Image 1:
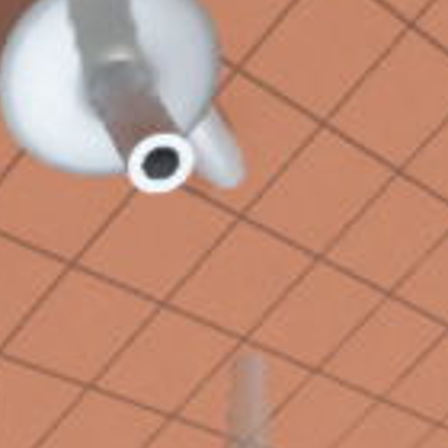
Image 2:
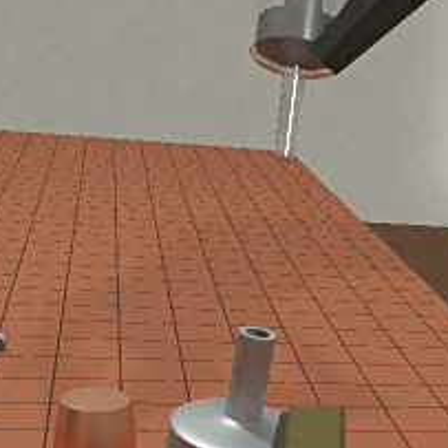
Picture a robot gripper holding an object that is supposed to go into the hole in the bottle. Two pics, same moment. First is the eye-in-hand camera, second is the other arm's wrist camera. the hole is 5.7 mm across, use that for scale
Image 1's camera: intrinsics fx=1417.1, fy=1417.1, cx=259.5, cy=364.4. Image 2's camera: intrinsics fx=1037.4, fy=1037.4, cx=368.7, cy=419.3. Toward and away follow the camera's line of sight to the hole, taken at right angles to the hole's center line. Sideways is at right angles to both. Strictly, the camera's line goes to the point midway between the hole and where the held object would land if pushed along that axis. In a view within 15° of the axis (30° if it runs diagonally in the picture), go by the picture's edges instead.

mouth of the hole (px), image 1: (161, 163)
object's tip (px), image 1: (249, 362)
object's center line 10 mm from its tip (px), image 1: (247, 439)
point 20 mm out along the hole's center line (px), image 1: (207, 244)
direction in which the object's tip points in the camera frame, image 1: [0.02, -0.87, 0.50]
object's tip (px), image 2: (284, 159)
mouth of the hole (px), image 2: (257, 332)
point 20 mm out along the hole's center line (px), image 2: (272, 251)
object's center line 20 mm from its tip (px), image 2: (294, 74)
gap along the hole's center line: 40.3 mm
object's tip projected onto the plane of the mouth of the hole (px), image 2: (254, 328)
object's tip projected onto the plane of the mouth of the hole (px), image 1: (149, 182)
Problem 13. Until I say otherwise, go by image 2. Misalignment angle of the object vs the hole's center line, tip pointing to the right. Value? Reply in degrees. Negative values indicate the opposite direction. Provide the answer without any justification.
3
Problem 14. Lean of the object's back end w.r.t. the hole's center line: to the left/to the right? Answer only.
left
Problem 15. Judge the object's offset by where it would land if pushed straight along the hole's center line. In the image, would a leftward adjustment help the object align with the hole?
No
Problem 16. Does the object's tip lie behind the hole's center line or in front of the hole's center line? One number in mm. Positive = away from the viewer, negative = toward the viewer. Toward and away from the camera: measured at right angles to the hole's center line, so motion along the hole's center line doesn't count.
3.0
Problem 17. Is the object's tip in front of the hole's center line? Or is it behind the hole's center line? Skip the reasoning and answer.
behind
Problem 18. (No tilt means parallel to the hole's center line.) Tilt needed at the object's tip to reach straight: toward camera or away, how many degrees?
Away, 28°
